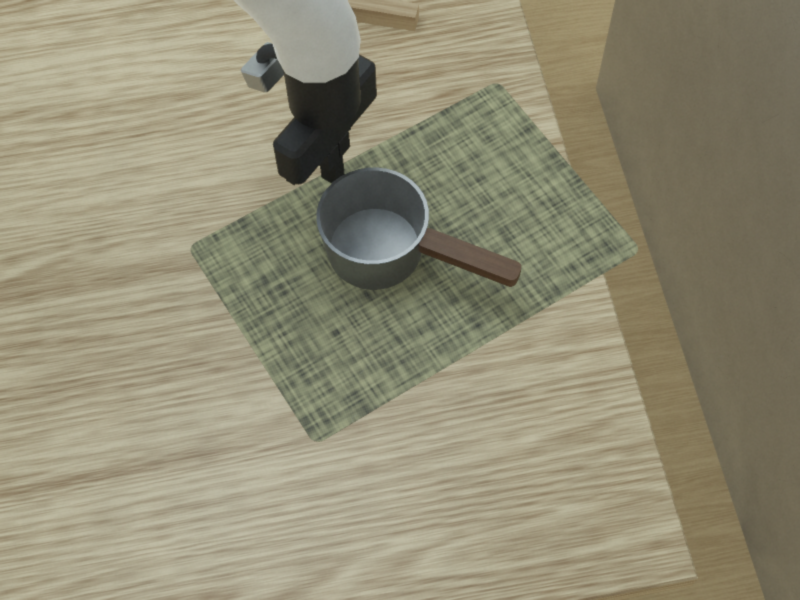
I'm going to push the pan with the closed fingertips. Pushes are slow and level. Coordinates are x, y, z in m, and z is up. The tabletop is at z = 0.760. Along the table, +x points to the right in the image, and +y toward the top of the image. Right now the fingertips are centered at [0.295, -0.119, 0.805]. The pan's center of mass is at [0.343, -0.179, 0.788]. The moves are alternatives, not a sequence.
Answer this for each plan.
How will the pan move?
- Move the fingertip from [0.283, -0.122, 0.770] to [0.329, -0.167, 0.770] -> It slides along with almost no turn.
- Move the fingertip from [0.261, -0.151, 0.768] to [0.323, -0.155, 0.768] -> It slides, and turns clockwise by about 20° (seen from above).
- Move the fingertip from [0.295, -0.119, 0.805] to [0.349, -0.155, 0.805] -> It slides, and turns clockwise by about 20° (seen from above).
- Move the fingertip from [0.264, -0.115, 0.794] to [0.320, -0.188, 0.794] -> It slides, and turns counterclockwise by about 15° (seen from above).
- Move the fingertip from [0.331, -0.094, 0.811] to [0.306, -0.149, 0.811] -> It slides, and turns counterclockwise by about 25° (seen from above).
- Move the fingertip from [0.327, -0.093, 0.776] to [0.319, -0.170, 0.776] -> It slides, and turns counterclockwise by about 35° (seen from above).
